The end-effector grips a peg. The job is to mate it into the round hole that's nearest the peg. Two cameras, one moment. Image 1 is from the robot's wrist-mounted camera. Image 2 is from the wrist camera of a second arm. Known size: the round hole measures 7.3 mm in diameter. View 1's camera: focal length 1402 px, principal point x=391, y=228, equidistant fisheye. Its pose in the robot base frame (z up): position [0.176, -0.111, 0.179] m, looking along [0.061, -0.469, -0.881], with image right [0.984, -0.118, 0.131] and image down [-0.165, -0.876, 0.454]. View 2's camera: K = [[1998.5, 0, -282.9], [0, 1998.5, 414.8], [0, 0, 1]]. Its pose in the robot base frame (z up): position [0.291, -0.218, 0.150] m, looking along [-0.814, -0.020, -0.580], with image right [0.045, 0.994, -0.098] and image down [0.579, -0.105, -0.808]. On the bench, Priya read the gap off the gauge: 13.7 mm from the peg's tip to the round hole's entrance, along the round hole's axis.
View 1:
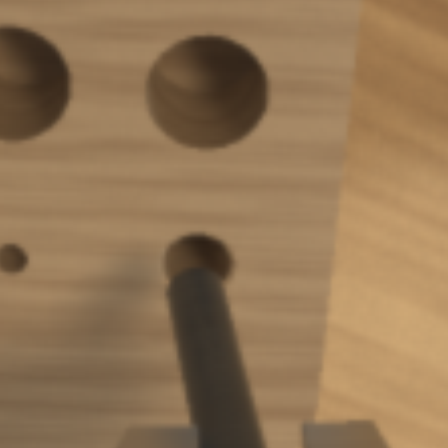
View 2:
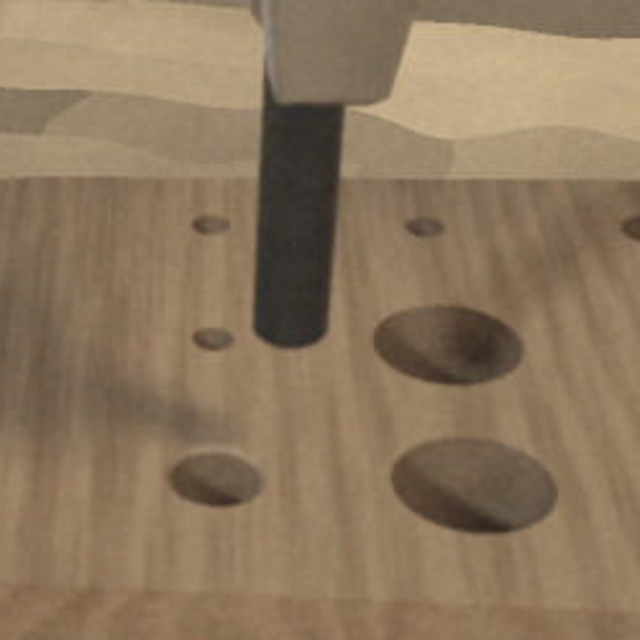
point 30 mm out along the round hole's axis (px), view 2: x=235, y=145
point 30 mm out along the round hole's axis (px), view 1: x=201, y=429
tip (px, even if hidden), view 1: x=194, y=289
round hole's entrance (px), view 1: x=196, y=266
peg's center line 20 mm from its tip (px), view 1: x=222, y=412
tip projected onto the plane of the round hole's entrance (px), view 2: x=277, y=473
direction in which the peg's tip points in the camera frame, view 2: [0.14, 0.74, 0.66]
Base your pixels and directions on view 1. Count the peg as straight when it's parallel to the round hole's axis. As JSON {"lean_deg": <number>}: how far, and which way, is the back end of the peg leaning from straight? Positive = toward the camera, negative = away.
{"lean_deg": -2}
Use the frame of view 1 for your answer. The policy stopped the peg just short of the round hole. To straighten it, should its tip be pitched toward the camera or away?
Its tip should be pitched away from the camera.
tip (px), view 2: x=289, y=331
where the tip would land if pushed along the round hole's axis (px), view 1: x=193, y=225
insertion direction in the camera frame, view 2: [0.10, 0.81, 0.58]
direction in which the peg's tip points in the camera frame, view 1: [-0.23, -0.48, 0.85]
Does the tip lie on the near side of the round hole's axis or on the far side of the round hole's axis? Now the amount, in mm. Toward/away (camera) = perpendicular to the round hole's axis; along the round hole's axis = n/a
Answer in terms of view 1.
near side, 4.9 mm
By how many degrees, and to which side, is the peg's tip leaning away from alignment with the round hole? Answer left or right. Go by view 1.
6 degrees, left
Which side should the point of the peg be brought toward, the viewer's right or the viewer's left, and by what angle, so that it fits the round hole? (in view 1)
The viewer's right, 6°
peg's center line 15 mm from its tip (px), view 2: x=299, y=169
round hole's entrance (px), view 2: x=215, y=475
